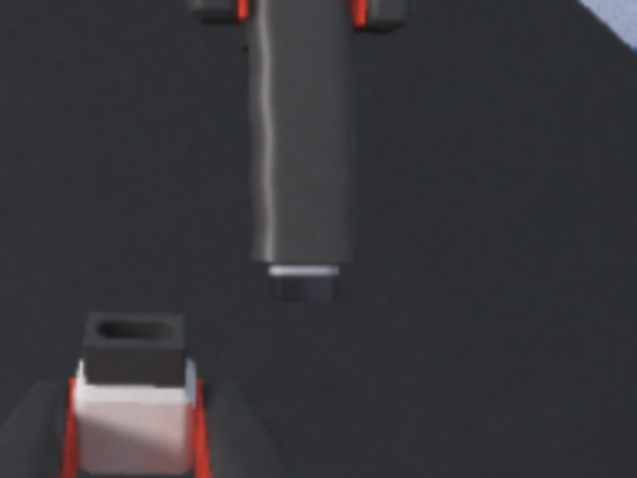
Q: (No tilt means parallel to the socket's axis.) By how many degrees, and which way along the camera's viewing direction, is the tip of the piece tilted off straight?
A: 20° toward the camera
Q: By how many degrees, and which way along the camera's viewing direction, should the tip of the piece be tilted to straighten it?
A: 20° away from the camera
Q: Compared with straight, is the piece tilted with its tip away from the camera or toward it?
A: It's tilted with its tip toward the camera.
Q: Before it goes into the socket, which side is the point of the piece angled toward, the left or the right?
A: It's angled toward the right.
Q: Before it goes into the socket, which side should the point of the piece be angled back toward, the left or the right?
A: It should be angled back toward the left.
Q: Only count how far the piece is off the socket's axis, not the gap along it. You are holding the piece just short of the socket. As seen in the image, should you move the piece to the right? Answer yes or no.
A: No
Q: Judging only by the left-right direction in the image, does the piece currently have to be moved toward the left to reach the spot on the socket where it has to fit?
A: Yes
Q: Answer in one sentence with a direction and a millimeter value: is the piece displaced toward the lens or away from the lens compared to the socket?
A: It is displaced 4.9 mm away from the lens.
